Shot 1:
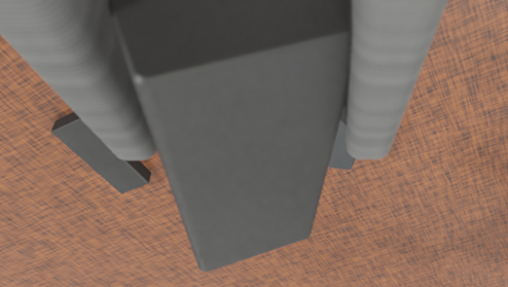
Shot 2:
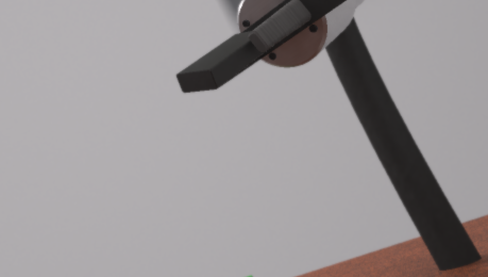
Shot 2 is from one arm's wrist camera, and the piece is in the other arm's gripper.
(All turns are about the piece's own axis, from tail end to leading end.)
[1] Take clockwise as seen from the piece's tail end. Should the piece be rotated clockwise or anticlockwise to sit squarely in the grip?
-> clockwise

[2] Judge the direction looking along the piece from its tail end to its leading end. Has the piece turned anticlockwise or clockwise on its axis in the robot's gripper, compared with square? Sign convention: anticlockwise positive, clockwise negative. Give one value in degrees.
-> +21.7
